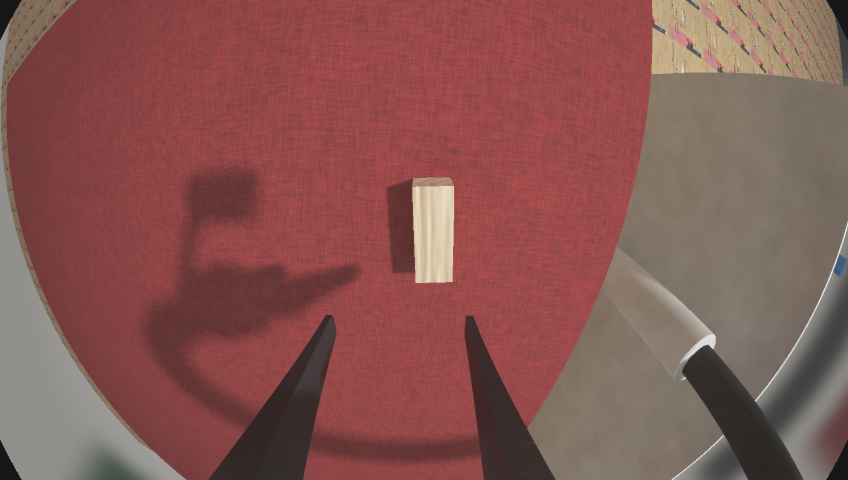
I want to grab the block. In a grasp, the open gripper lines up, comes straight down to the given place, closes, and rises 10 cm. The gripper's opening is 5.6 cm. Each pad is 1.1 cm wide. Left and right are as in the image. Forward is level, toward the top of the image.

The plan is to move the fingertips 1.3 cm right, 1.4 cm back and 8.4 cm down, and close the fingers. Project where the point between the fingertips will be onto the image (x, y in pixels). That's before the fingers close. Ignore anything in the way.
(426, 260)

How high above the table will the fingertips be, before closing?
0.8 cm

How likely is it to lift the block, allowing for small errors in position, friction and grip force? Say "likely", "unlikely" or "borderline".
likely
